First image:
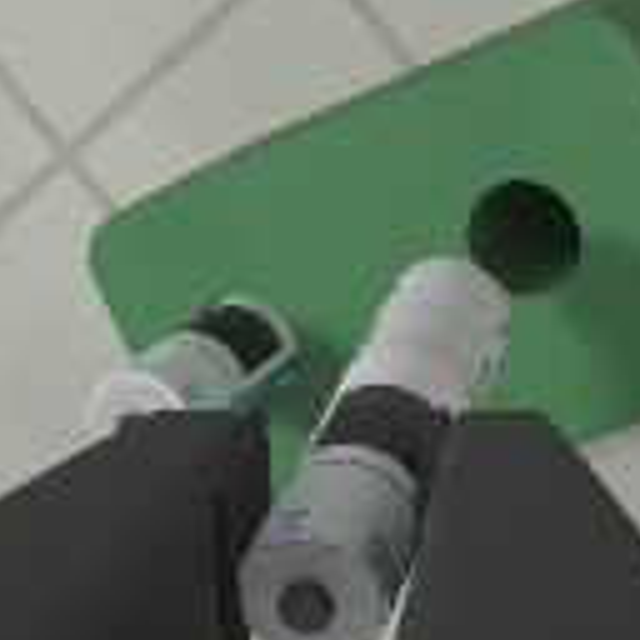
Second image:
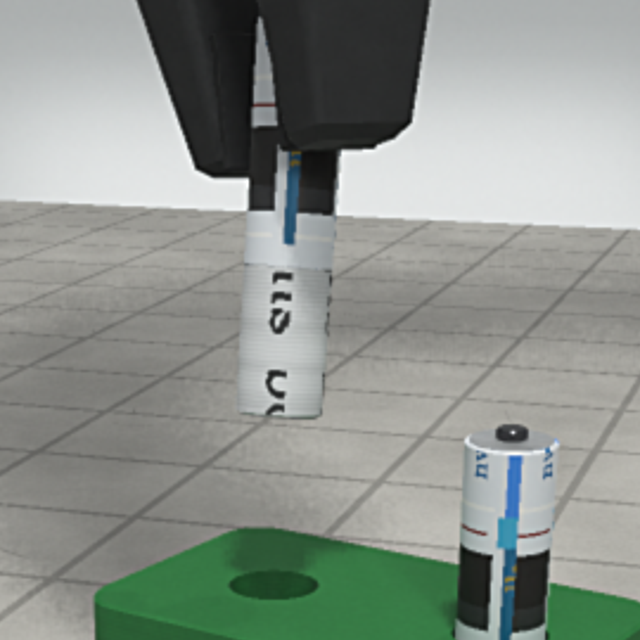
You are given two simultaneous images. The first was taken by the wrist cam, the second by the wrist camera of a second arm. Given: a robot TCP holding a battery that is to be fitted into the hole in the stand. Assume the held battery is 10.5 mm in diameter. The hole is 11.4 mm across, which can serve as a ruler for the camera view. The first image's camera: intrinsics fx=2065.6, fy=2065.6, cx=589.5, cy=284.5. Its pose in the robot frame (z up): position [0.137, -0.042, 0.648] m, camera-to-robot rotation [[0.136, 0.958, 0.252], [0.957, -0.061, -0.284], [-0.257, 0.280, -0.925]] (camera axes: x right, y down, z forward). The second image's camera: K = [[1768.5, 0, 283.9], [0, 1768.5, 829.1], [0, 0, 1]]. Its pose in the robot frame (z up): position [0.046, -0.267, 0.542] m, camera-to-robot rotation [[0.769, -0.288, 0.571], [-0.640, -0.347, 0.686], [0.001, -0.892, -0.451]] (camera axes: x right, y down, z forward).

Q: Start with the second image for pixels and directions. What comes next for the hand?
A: Swing the battery's tail end 4° left and 10° closer to the camera, pivoting on its leading end. Move the battery 0.0006 m left. Then push it straight in.
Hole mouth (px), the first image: (523, 238)
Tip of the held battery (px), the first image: (450, 312)
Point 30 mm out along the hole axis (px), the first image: (416, 335)
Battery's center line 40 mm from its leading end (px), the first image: (325, 570)
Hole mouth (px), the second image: (273, 584)
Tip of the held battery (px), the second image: (278, 415)
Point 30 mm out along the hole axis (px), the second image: (273, 343)
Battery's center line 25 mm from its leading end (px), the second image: (292, 196)
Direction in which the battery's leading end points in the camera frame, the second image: [-0.07, 0.95, 0.30]
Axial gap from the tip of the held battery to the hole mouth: 0.0214 m
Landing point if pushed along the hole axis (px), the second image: (278, 584)
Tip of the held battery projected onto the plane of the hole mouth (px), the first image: (523, 246)
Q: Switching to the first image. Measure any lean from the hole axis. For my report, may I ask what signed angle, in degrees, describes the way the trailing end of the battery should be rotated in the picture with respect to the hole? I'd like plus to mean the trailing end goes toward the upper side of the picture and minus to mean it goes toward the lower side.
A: +8°
